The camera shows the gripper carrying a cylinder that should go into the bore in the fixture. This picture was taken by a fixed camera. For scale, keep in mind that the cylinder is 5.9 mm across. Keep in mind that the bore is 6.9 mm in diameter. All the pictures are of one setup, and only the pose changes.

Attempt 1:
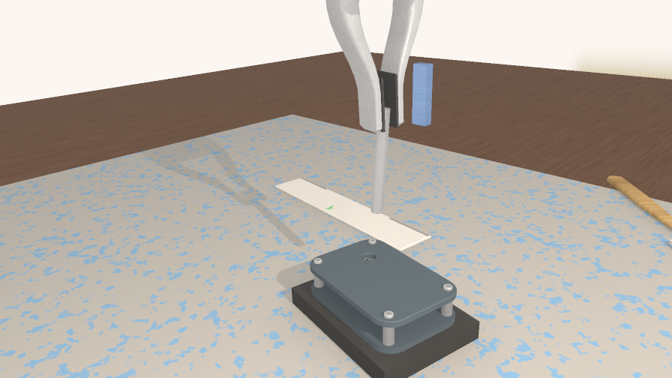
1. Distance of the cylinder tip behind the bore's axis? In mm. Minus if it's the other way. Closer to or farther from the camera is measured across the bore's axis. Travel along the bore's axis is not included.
-4.9
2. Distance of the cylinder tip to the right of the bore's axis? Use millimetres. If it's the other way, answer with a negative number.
+4.0
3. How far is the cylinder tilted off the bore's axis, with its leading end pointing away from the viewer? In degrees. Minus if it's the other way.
-5
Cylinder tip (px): [376, 211]

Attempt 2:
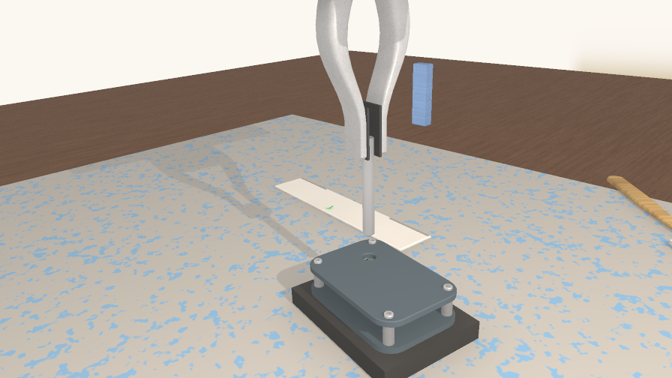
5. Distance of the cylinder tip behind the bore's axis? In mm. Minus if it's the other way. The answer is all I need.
0.0
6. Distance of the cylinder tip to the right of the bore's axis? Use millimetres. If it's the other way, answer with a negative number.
0.0
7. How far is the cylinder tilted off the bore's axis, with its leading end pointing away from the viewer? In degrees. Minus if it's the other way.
0
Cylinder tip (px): [368, 233]

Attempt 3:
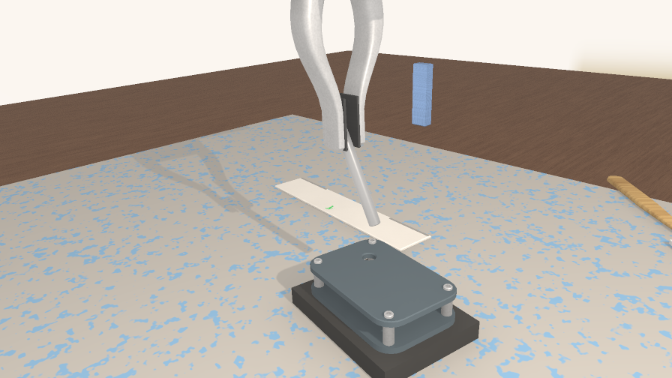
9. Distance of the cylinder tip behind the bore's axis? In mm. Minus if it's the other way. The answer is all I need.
-3.1
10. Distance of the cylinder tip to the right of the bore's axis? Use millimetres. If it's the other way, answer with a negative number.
+3.2
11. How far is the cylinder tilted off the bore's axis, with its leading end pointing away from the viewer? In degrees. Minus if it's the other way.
-11
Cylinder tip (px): [375, 224]

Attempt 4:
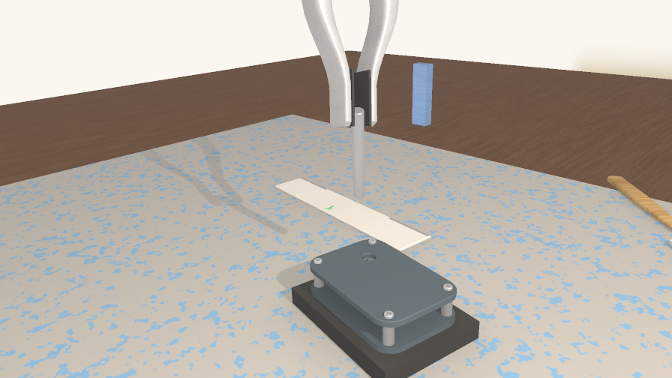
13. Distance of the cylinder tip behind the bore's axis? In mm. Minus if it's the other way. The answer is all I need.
+7.0
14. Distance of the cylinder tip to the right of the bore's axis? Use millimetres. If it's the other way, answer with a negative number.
-4.4
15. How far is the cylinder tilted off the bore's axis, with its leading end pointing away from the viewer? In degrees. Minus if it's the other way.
+19
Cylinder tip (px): [359, 195]

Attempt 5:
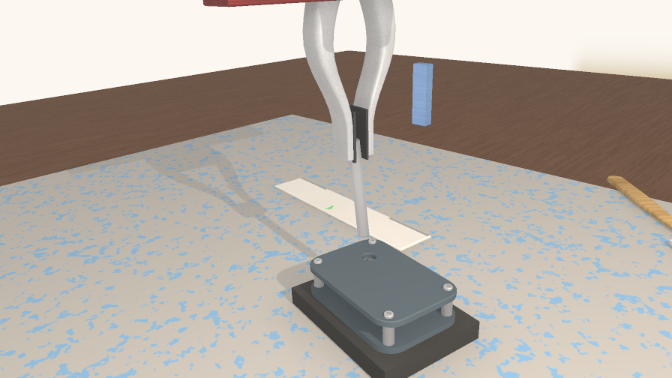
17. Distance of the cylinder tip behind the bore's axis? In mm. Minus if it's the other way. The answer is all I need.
+3.1
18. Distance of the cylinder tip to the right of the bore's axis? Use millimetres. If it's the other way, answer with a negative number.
-2.6
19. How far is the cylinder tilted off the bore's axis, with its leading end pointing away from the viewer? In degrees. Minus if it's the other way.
-3
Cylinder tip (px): [363, 235]

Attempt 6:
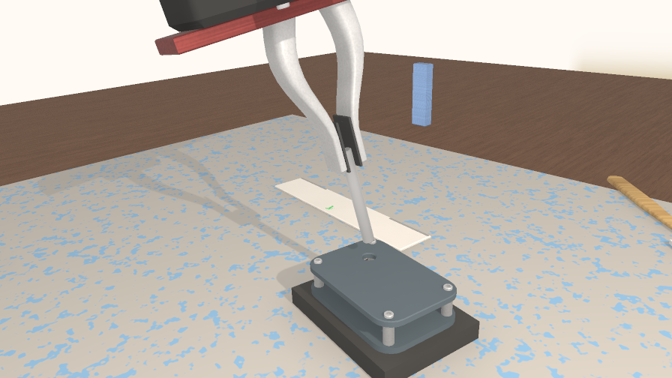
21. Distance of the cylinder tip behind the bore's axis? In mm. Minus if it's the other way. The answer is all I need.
0.0
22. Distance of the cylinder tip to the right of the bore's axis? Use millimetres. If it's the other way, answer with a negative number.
0.0
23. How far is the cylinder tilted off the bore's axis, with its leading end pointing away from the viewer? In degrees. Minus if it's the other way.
+2
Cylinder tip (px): [368, 240]

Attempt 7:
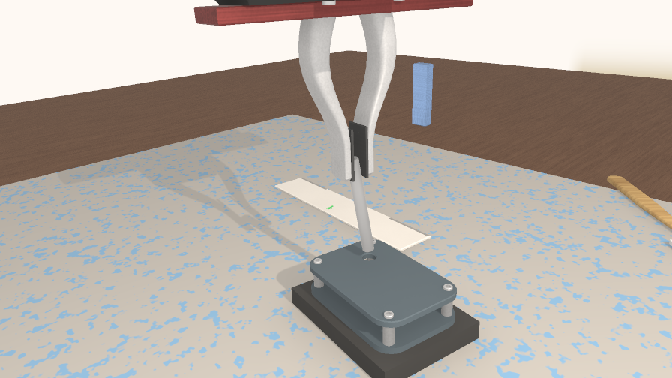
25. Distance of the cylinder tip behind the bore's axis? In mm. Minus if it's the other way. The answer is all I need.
-1.7
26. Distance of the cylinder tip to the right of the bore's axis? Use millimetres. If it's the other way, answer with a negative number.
-0.2
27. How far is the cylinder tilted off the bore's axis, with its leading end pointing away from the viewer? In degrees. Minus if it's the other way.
+4
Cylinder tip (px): [368, 249]

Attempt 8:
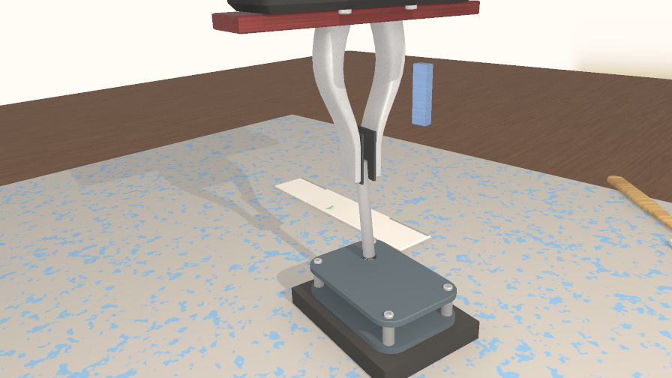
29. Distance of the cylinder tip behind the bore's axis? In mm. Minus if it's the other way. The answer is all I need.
-2.1
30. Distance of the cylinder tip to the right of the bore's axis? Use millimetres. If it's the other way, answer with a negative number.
+0.1
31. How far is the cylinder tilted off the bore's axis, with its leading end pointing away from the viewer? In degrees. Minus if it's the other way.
-3
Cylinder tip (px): [369, 255]
